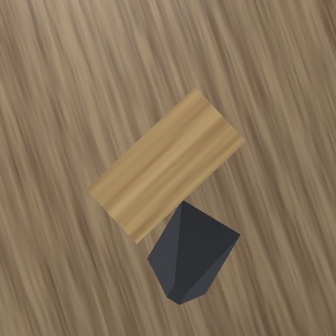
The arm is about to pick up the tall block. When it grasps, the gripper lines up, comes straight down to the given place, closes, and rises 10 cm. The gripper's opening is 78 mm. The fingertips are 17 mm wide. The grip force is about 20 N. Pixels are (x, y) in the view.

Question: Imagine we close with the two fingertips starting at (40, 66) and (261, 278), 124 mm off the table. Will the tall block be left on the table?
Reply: Yes
